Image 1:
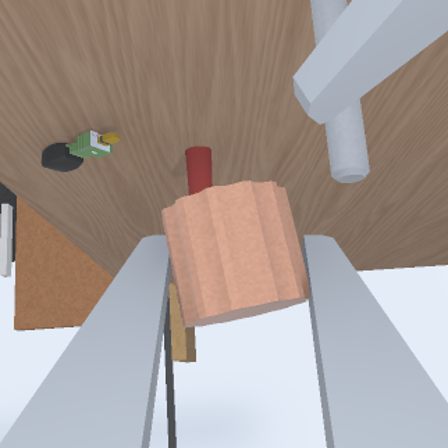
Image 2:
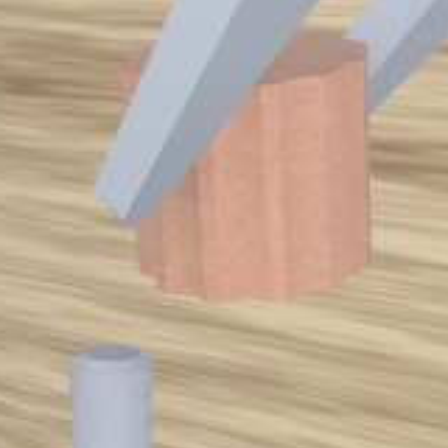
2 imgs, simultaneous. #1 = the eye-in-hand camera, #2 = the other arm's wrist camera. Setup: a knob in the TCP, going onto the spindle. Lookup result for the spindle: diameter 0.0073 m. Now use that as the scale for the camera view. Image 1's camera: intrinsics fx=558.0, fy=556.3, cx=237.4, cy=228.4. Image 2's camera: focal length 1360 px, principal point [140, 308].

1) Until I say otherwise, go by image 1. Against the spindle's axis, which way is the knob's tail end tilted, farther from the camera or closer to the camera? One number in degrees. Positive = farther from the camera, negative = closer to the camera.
1.2
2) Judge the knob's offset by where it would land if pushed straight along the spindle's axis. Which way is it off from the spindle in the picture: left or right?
Left
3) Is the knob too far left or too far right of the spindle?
left
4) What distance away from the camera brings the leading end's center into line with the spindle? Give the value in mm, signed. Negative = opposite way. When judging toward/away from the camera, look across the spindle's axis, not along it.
3.8
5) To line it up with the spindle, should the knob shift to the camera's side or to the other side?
the other side
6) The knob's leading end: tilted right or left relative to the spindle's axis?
left
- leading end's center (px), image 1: [223, 204]
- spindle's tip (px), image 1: [351, 179]
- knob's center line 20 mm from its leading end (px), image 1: [246, 308]
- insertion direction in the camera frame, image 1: [-0.07, -0.97, 0.24]
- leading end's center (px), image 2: [254, 257]
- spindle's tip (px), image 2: [111, 352]
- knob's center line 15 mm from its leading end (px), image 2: [247, 115]
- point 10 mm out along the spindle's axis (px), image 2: [110, 242]
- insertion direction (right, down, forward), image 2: [0.00, 0.96, 0.28]
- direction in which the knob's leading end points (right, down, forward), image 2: [0.08, 0.92, 0.39]
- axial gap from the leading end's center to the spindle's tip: 3.5 mm
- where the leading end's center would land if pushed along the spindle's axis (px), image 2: [254, 291]
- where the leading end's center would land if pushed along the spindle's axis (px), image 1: [222, 186]
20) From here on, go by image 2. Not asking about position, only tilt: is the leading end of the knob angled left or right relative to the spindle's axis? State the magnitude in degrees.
right, 4.4°
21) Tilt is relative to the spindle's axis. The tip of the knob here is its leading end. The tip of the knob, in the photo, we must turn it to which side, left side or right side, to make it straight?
left
